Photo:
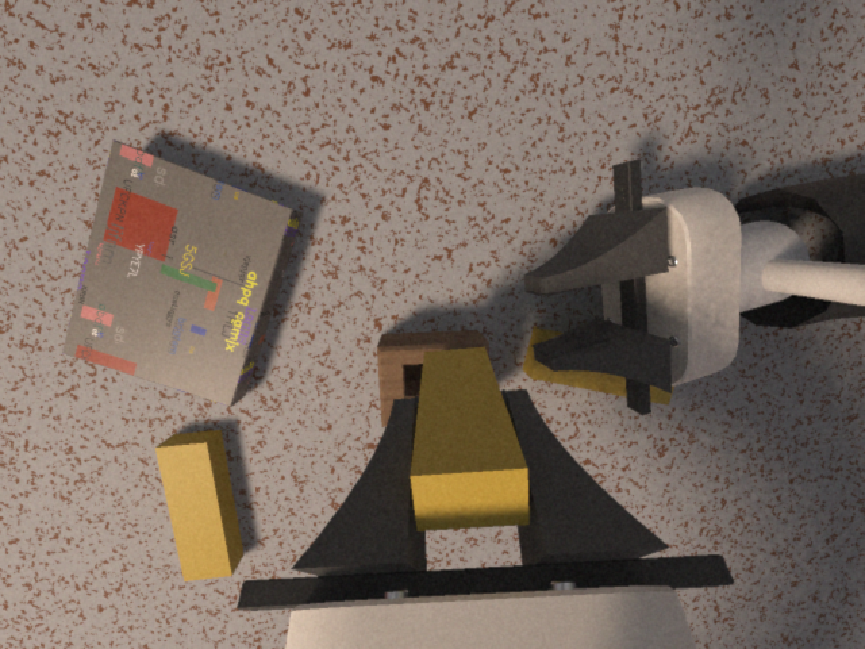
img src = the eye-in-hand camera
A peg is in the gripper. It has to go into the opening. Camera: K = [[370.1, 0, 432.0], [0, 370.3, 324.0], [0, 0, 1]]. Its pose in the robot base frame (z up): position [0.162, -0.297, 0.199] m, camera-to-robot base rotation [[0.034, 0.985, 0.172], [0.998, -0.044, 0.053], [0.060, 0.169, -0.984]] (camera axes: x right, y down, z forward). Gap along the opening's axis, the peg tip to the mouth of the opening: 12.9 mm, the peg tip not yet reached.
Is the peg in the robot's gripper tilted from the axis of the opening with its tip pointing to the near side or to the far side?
near side
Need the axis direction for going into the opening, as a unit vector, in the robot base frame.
[0.00, 0.00, -1.00]
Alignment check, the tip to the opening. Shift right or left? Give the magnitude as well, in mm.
left, 11.9 mm
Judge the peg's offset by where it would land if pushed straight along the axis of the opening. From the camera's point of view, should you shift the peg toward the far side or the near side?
The far side
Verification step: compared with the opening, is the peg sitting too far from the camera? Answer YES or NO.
NO
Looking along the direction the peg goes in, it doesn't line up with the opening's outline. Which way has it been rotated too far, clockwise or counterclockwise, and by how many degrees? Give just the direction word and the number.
counterclockwise 3
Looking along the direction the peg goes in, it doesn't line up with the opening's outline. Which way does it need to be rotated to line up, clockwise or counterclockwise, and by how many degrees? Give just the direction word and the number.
clockwise 3
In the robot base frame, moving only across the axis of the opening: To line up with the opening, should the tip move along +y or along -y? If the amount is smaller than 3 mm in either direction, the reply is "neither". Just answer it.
-y
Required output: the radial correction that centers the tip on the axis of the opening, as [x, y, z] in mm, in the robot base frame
[9.9, -9.8, 0.0]
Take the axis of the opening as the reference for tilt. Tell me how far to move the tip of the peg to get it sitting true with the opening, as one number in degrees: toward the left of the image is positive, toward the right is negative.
6°
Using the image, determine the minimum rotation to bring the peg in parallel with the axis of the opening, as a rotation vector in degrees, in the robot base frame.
[-5, -6, 0]
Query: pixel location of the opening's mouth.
(432, 379)
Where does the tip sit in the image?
(455, 365)
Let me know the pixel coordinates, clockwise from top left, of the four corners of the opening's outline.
(403, 365), (459, 362), (460, 393), (405, 396)
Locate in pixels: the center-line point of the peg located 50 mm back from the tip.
(462, 429)
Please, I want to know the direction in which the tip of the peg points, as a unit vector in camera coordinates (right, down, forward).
[0.02, -0.27, 0.96]
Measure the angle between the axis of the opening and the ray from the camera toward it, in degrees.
19°
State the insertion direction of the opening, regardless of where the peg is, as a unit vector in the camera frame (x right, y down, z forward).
[-0.06, -0.17, 0.98]
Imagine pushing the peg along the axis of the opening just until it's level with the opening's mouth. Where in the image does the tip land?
(452, 358)
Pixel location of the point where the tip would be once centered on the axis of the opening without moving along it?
(434, 389)
